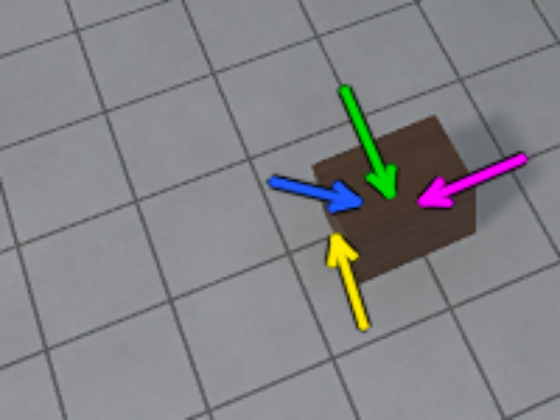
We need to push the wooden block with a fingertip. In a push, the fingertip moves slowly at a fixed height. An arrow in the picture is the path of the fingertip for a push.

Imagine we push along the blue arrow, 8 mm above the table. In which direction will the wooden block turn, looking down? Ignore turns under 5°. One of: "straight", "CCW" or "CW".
CCW
